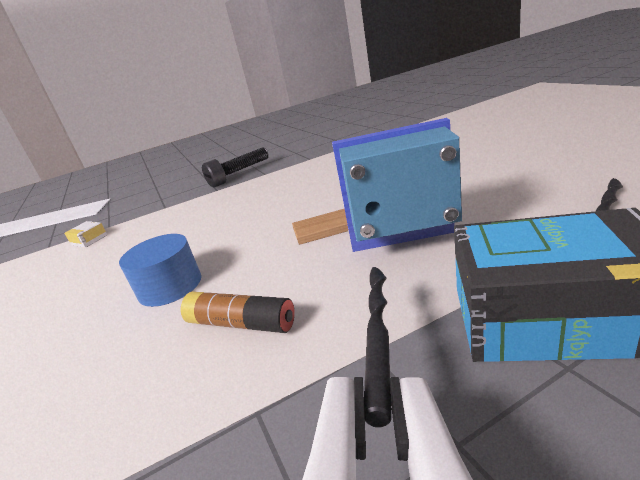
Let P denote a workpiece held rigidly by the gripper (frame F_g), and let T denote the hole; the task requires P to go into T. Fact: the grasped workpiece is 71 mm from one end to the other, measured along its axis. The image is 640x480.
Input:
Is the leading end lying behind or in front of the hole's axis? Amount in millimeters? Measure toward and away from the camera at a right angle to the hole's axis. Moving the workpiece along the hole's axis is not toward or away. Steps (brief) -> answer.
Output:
Leading end at [378, 272], hole at [373, 208]
Gap along the axis ≈ 31.3 mm
Pushed straight in, it lands at [366, 235]
Its miss has a component of 23.8 px away from the viewer
Scale that way ≈ 1.96 px/mm
Offset = 23.8 / 1.96 = 12.1 mm
Answer: Behind, 12.1 mm

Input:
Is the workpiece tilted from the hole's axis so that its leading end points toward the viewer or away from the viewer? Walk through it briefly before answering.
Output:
If it were straight, the workpiece would be seen about 35° from end-on
It's seen about 29° from end-on
Its tail end leans 35 - 29 = 6° toward the viewer, so its leading end points away from the viewer
Answer: Away

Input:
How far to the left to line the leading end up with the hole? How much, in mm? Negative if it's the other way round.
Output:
-6.5
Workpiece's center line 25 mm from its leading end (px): [377, 308]
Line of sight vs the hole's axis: 26 degrees
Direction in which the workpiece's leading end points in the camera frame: [0.13, -0.41, 0.90]
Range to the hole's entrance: 18.0 cm
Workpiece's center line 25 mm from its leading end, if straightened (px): [390, 313]
